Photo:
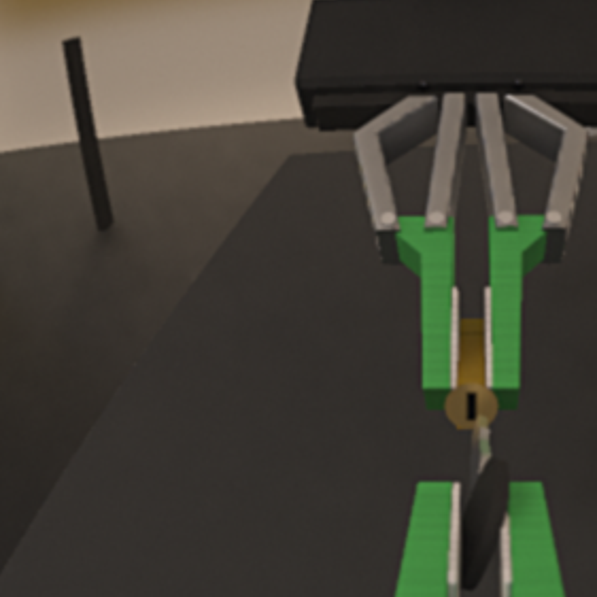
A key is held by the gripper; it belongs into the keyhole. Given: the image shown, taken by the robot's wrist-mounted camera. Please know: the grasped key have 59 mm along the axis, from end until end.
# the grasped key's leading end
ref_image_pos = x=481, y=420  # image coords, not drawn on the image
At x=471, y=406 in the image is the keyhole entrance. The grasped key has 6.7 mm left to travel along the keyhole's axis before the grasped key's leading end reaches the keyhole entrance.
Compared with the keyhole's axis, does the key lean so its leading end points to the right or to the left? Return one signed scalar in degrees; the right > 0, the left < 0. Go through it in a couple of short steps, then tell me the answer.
Leading end at x=481, y=420
50 mm back along its center line: x=480, y=535
If it were straight, that would be at x=481, y=535
The difference has a component of 1.4 px to the left
At about 4.73 px/mm, that's 1.4 / 4.73 = 0.3 mm
Its back end leans asin(0.3 / 50) = 0° that way
Answer: 0
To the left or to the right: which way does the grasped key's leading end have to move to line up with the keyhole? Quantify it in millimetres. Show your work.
Leading end at x=481, y=420, keyhole at x=471, y=406
Gap along the axis ≈ 6.7 mm
Pushed straight in, it lands at x=481, y=408
Its miss has a component of 9.6 px to the right
Scale that way ≈ 3.63 px/mm
Offset = 9.6 / 3.63 = 2.6 mm
Answer: 2.6 mm left
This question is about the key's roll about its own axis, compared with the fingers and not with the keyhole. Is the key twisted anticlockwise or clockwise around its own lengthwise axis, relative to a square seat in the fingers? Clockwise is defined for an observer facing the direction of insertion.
clockwise
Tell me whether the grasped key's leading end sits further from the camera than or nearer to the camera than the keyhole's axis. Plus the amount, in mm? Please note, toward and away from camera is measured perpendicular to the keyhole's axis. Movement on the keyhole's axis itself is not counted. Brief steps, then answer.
Leading end at x=481, y=420, keyhole at x=471, y=406
Gap along the axis ≈ 6.7 mm
Pushed straight in, it lands at x=481, y=408
Its miss has a component of 1.4 px further from the camera
Scale that way ≈ 3.18 px/mm
Offset = 1.4 / 3.18 = 0.4 mm
Answer: 0.4 mm further
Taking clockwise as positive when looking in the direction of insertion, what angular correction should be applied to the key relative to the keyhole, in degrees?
-19°
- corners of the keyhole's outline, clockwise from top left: x=465, y=392, x=476, y=392, x=476, y=420, x=466, y=421
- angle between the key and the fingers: 0°
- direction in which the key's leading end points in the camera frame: [0.03, -0.36, 0.93]
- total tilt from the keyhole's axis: 0°
